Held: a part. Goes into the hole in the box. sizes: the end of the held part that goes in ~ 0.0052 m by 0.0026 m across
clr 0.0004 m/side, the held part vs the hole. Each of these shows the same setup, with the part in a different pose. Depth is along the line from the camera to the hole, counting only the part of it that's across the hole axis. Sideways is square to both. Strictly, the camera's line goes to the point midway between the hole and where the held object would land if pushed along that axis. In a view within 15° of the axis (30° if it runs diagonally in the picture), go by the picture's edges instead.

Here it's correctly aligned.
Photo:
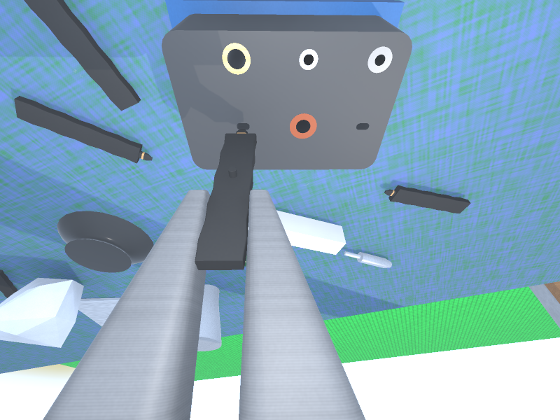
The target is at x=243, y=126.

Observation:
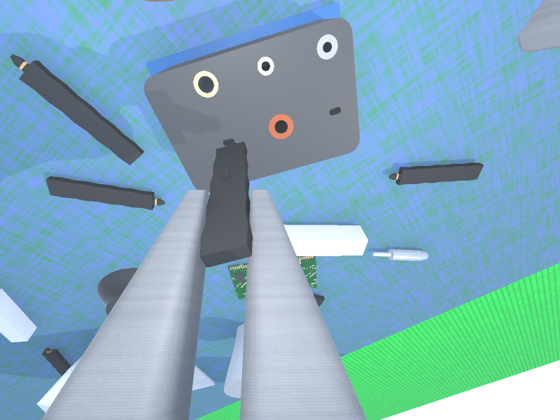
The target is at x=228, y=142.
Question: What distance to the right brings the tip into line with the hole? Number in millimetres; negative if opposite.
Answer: -1.7
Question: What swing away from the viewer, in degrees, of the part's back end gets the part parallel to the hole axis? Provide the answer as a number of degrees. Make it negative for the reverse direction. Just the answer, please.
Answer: -2
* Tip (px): x=232, y=143
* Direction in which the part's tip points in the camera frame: [-0.13, -0.61, 0.79]

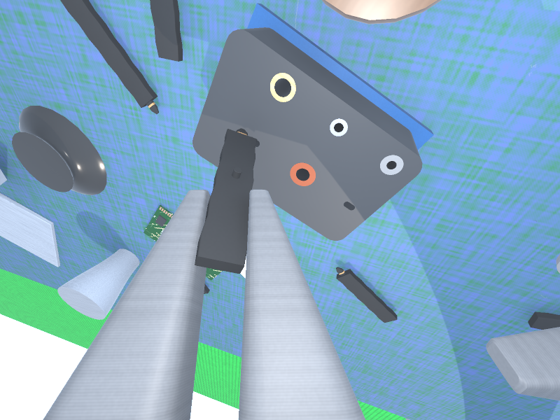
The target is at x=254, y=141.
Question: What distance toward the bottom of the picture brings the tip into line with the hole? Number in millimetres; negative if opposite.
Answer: 7.4
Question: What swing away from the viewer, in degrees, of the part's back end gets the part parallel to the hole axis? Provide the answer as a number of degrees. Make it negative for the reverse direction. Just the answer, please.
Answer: 6
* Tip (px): x=242, y=129
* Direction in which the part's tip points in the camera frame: [-0.02, -0.72, 0.70]

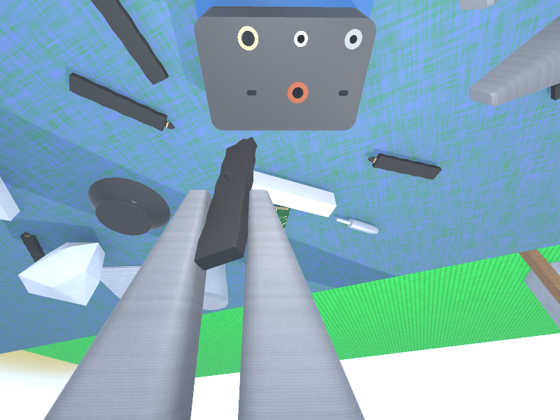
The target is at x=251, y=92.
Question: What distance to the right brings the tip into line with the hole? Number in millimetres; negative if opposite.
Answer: 0.7
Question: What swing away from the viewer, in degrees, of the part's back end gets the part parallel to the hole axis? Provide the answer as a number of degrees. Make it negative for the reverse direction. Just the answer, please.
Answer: 6
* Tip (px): x=243, y=140
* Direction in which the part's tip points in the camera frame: [-0.02, -0.64, 0.77]

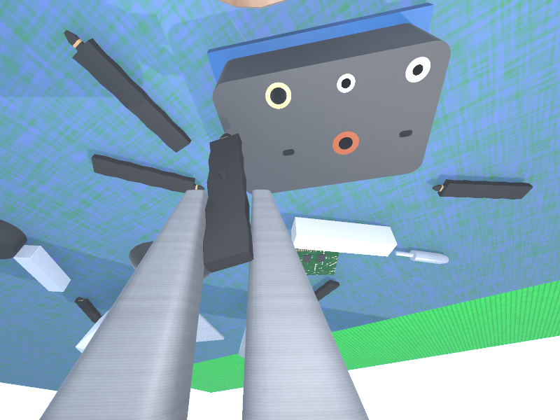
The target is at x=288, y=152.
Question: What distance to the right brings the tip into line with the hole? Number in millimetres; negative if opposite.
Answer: 30.1
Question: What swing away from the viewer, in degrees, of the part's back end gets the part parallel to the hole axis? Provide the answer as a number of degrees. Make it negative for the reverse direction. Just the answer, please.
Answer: 3
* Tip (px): x=225, y=134
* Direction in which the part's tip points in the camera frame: [-0.16, -0.68, 0.72]

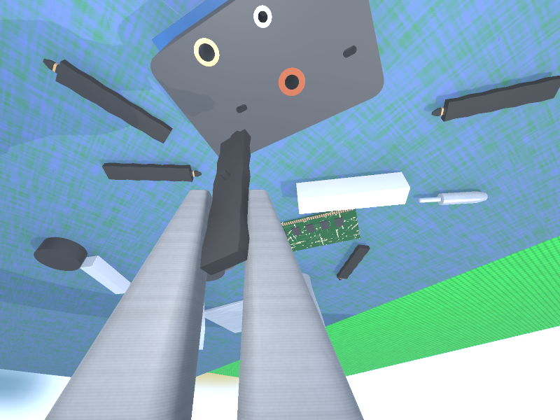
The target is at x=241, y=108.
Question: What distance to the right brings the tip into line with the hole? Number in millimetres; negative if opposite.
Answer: 0.3
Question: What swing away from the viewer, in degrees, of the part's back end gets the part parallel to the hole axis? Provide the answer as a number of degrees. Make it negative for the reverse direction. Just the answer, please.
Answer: 2
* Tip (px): x=236, y=132
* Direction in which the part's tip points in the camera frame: [-0.07, -0.70, 0.71]

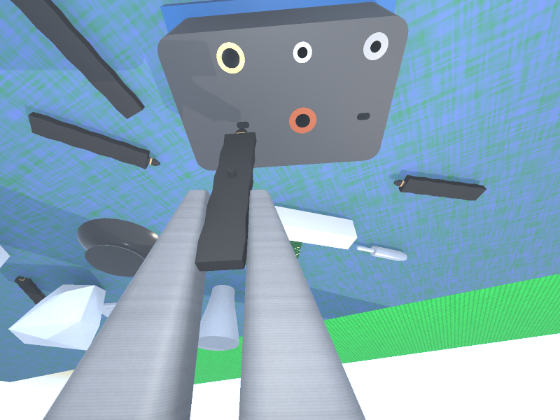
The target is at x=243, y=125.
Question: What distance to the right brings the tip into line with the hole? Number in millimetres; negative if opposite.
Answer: 0.1
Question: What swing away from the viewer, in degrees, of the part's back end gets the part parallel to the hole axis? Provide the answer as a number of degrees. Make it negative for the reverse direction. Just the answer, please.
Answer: 0
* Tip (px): x=242, y=129
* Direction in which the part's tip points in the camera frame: [-0.02, -0.72, 0.69]

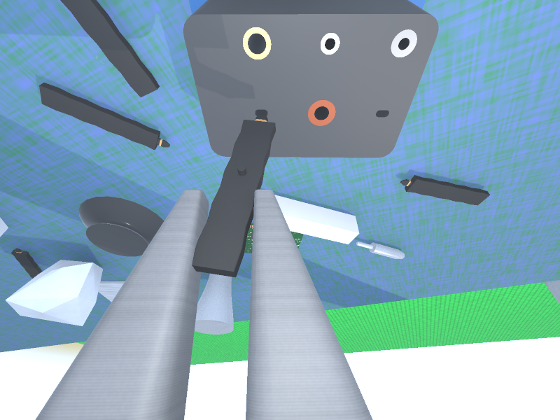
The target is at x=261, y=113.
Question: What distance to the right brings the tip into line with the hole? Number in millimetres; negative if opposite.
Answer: -0.9
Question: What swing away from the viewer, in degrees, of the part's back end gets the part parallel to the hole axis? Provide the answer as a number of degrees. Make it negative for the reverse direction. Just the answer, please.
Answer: -9
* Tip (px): x=263, y=114
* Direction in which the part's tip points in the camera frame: [0.16, -0.82, 0.56]
